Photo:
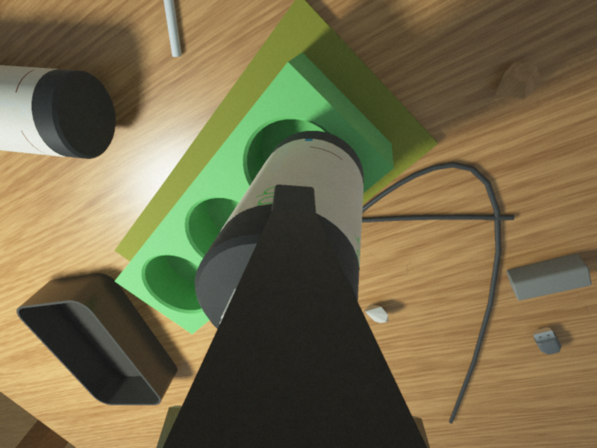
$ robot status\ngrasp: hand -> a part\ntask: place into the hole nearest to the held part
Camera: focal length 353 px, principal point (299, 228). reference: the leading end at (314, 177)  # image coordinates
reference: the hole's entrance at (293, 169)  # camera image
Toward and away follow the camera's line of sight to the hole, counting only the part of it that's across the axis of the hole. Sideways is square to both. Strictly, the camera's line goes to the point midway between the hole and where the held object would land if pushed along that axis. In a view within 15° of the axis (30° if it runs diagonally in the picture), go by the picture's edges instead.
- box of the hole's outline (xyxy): [246, 120, 342, 211]
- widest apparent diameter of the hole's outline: 99 px
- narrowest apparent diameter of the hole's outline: 89 px
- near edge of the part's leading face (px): (332, 137)
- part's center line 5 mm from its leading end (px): (313, 181)
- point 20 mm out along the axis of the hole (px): (286, 183)
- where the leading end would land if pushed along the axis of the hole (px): (315, 174)
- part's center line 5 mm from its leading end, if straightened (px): (313, 181)
